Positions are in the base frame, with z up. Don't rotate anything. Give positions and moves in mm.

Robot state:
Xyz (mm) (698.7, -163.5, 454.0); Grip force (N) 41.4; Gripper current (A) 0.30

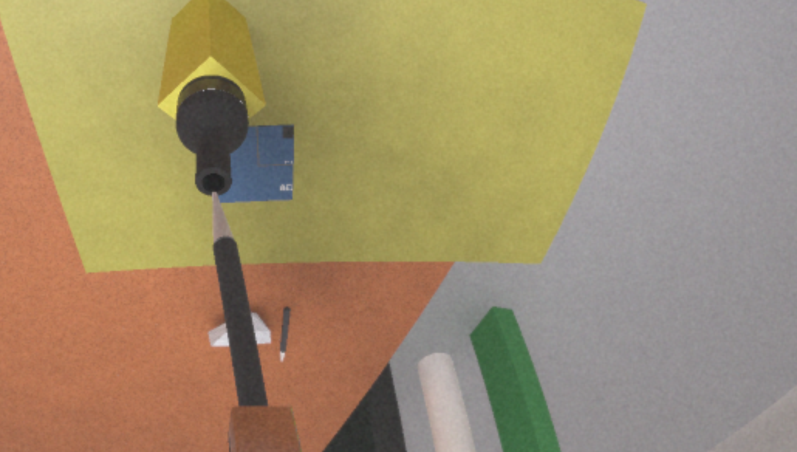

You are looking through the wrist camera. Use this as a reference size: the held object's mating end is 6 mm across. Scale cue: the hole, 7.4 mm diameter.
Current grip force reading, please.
41.4 N
